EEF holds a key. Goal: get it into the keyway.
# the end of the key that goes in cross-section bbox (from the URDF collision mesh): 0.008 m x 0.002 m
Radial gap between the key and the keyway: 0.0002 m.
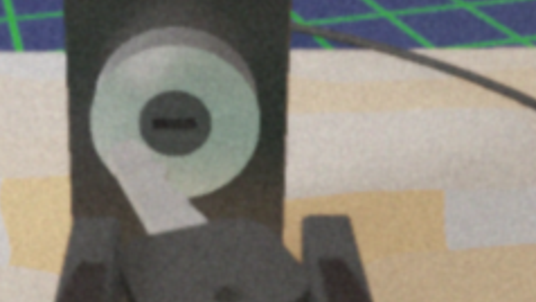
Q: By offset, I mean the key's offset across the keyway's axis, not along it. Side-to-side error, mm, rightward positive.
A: -8.4 mm

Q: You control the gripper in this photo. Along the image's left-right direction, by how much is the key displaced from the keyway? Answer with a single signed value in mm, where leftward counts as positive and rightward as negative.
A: +8.4 mm

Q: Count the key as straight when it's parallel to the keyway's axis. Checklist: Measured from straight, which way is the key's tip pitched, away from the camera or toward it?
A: The tip is pitched 9° away from the camera.

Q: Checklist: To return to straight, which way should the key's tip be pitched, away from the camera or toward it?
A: The tip should be pitched 9° toward the camera.

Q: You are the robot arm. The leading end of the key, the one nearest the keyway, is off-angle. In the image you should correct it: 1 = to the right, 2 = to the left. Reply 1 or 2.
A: 1

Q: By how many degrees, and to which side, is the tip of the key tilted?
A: 18° to the left

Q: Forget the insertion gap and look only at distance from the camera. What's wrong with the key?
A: Too close to the camera.

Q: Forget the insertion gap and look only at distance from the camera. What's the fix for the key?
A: Move it away from the camera.

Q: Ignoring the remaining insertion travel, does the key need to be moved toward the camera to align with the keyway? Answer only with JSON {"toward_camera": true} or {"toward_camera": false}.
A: {"toward_camera": false}
